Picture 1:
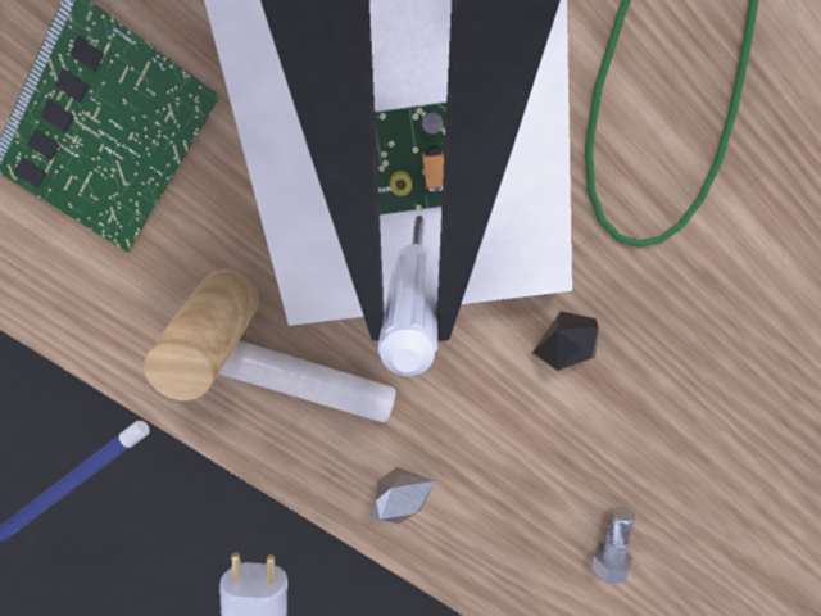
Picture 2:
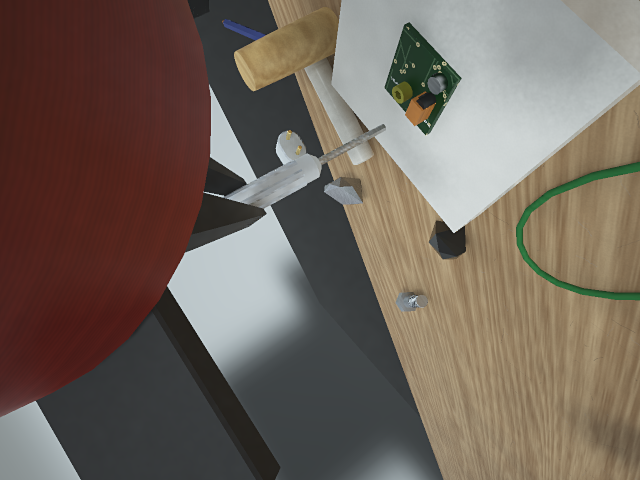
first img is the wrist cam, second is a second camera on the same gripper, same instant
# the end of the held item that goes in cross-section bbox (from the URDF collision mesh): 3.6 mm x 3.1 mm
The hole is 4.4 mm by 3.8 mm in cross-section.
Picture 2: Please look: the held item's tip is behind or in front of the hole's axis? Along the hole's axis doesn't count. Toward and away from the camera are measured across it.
Behind
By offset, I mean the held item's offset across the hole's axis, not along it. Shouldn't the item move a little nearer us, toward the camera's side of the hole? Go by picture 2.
Yes
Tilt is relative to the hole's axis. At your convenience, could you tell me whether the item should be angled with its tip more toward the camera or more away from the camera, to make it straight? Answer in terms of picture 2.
Away
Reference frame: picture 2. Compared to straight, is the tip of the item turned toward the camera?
Yes
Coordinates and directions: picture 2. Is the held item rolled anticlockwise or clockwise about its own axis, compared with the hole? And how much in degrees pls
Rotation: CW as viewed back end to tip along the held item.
Can't tell exactly from this view: probably between 14° clockwise and 18° anticlockwise. A closer look or another angle would help.
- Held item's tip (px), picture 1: (419, 219)
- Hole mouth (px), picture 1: (400, 184)
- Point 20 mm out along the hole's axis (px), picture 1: (399, 199)
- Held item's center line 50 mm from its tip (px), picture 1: (414, 276)
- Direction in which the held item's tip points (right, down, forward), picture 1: [0.04, -0.46, 0.89]
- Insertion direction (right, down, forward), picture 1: [0.00, -0.44, 0.90]
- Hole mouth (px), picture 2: (397, 95)
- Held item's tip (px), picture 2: (384, 126)
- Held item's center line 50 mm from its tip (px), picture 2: (294, 175)
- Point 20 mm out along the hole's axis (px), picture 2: (363, 114)
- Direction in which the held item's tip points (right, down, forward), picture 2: [0.84, -0.50, 0.21]
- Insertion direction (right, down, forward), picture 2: [0.82, -0.53, 0.24]
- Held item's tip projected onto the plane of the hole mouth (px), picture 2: (398, 118)
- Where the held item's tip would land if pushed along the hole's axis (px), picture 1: (419, 212)
